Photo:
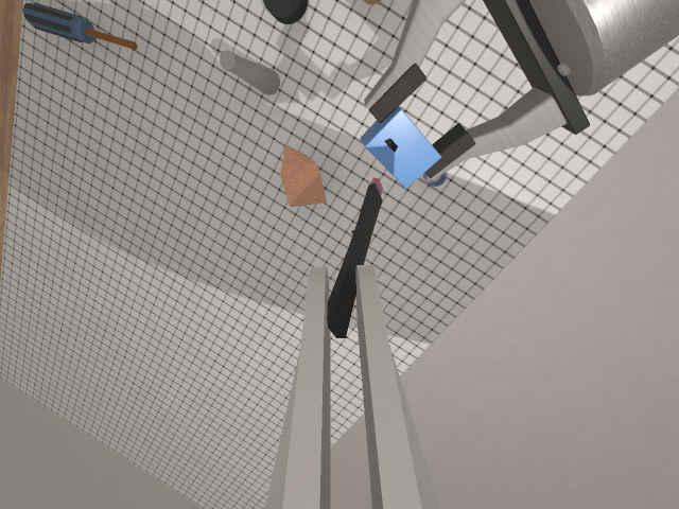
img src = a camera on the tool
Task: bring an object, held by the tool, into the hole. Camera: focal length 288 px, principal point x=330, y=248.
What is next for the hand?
Tilt the object's back end 18° right and 9° up in the image, pivoting on its tip. Roll it 20° counterclockwise, as seen from its back end. Shift the object 9.5 mm right and 8.8 mm up in the image. Then push it straight in.

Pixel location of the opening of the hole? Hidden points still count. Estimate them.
x=391, y=144

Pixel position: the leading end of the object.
x=378, y=183

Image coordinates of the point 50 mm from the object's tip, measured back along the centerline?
x=349, y=277

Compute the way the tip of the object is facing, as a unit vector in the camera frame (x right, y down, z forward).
[0.27, -0.67, 0.69]

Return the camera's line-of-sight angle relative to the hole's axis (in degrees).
20°

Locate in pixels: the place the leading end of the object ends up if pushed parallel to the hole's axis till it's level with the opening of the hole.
x=369, y=164
